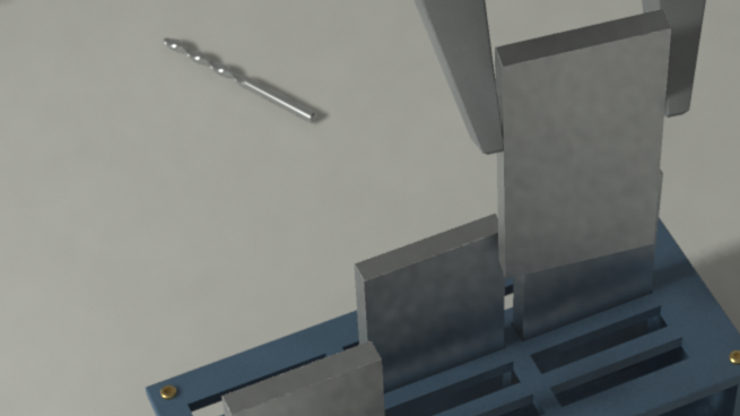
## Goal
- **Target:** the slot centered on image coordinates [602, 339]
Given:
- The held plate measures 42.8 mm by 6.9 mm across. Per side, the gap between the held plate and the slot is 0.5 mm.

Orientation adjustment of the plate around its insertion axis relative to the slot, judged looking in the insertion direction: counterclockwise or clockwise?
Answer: counterclockwise

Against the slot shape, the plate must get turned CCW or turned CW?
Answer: CCW

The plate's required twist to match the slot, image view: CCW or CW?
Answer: CCW

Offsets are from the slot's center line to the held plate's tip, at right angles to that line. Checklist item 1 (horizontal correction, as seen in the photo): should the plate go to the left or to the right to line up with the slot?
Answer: Right

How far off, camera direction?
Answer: 5.2 mm too close to the camera.

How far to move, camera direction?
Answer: 5.2 mm away from the camera.

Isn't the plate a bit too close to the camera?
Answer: Yes

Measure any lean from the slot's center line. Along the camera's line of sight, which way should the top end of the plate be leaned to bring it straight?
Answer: Away from the camera

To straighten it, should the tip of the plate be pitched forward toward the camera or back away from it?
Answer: The tip should be pitched forward toward the camera.

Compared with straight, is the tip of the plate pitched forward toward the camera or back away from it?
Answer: The tip is pitched back away from the camera.
